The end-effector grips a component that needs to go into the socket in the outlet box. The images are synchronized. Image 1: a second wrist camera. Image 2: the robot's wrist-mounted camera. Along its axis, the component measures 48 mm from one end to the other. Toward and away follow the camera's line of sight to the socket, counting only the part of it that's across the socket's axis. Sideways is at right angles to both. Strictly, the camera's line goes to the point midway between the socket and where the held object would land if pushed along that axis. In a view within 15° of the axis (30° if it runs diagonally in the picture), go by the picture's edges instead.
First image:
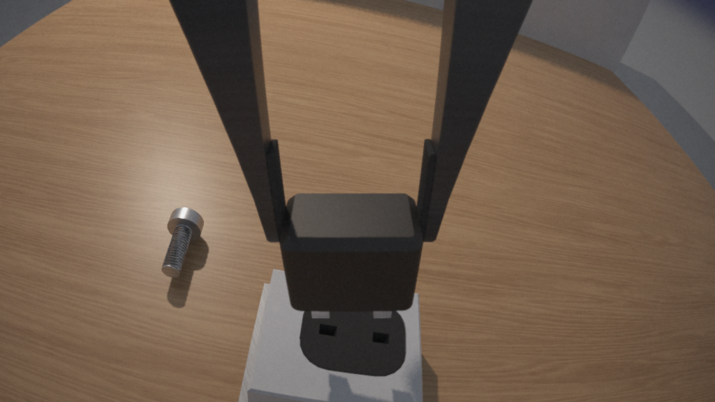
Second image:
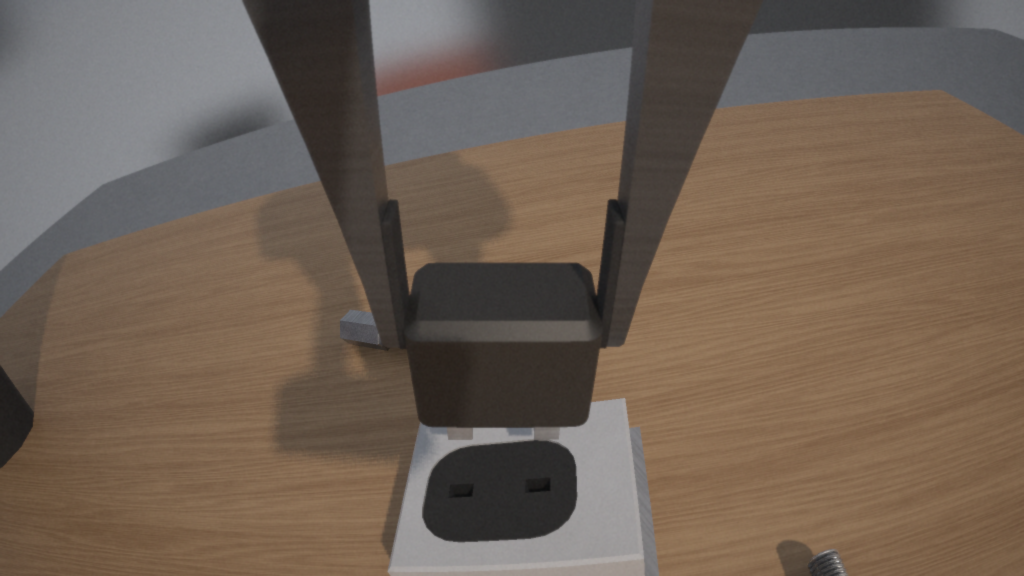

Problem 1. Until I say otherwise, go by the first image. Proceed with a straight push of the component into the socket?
Not yet. Tilt the component's top 13° to the right, pivoting on its tip. Twist it 3° clockwise, as seen from its top. Shift the component 4 mm to the right and 4 mm further from the camera. Then guide it straight in.

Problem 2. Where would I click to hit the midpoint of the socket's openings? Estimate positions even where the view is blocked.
(354, 334)

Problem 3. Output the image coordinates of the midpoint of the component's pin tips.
(351, 314)

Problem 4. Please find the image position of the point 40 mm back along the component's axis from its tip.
(351, 234)

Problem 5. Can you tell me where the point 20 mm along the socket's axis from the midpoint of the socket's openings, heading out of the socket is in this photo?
(366, 310)

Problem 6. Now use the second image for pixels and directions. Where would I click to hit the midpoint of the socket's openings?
(498, 488)

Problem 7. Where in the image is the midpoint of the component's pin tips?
(503, 435)

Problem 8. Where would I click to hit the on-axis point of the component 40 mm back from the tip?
(503, 319)

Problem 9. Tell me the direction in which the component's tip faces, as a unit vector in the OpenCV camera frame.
[0.00, 0.78, 0.63]

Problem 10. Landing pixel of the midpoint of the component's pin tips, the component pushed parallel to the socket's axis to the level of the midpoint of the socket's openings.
(517, 479)

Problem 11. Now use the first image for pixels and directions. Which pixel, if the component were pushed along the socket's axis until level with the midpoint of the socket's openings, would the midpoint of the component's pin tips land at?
(341, 337)

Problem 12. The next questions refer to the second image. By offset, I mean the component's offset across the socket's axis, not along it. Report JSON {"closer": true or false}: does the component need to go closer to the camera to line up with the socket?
{"closer": true}

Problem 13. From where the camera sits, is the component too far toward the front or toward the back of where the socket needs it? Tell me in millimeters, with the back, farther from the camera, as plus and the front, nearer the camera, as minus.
+1 mm

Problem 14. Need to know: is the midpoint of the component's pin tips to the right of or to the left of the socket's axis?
Right

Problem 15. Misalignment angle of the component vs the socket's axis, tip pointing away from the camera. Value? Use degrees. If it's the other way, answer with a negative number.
8

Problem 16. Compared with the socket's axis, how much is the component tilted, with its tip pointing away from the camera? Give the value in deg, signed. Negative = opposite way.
8

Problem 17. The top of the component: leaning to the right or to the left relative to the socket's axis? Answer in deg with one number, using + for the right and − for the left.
10
